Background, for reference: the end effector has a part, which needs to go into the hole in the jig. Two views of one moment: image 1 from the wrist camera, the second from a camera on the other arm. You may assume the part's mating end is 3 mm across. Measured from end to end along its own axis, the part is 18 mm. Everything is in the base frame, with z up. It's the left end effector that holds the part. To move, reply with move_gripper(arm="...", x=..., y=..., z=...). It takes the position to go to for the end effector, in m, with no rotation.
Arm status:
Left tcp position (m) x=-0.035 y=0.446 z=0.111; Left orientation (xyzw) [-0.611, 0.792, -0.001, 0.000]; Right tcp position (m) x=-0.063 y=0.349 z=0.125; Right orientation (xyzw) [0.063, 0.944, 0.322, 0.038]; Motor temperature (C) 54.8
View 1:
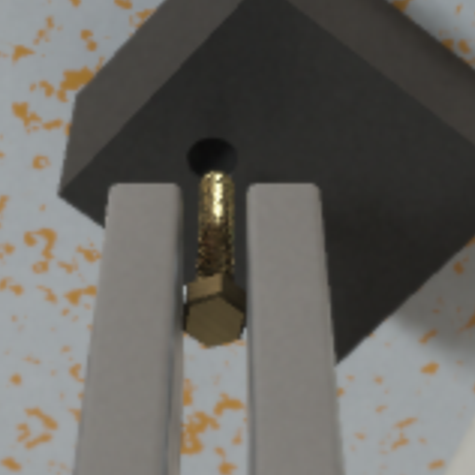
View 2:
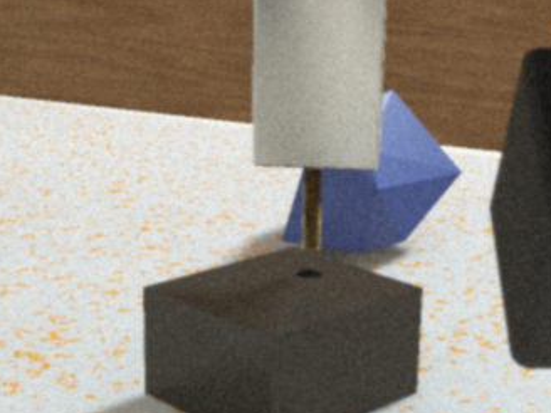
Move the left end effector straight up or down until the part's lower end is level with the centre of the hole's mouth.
move_gripper(arm="left", x=-0.035, y=0.446, z=0.107)
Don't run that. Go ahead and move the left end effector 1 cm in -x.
move_gripper(arm="left", x=-0.045, y=0.446, z=0.111)
